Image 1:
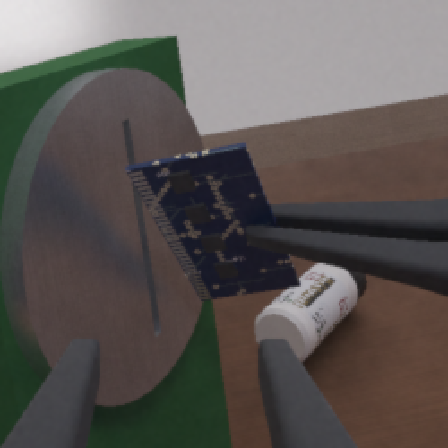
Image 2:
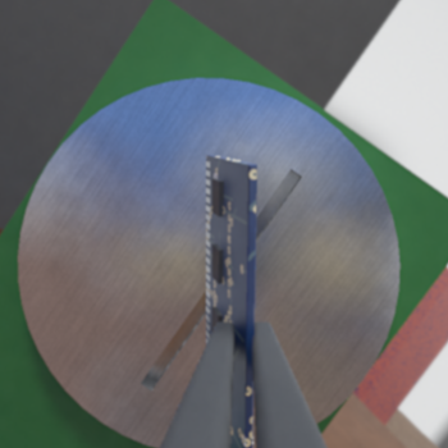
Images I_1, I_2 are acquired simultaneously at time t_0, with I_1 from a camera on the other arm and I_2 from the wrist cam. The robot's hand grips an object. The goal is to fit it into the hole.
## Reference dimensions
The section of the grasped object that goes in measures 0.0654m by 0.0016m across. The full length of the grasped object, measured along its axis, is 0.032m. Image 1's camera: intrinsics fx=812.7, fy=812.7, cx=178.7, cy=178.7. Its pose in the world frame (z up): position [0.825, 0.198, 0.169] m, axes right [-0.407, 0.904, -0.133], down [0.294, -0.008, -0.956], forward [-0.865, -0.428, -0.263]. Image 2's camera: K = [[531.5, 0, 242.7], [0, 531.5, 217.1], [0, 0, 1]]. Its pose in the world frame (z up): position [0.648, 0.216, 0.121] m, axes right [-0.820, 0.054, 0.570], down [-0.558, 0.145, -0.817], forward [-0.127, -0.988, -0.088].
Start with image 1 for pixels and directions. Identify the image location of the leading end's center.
[166, 240]
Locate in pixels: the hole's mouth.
[142, 231]
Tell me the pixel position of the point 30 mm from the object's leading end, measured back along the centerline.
[268, 222]
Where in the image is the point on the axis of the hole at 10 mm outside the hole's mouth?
[171, 233]
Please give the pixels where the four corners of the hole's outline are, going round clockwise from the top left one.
[122, 121], [128, 118], [161, 332], [155, 337]
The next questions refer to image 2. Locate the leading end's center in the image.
[209, 293]
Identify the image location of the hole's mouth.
[219, 282]
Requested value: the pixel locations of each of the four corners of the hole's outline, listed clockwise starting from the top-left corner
[290, 168], [302, 176], [151, 391], [140, 383]
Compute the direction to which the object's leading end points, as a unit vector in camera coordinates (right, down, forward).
[-0.29, -0.16, 0.94]
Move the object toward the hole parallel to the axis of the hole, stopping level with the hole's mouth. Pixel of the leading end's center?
[212, 285]
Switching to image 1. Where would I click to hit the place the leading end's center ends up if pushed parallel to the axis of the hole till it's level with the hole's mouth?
[141, 238]
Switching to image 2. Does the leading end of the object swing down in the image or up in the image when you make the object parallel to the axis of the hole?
Down
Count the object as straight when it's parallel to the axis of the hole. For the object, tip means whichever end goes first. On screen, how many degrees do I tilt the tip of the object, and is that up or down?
5°, down
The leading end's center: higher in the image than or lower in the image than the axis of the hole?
Lower
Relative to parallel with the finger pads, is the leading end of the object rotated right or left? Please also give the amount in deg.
Left, 17 deg
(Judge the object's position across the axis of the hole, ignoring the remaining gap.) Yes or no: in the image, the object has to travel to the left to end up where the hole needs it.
No
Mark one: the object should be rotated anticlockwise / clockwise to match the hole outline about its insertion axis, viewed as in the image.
clockwise
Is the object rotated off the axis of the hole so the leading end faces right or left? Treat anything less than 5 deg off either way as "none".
Left
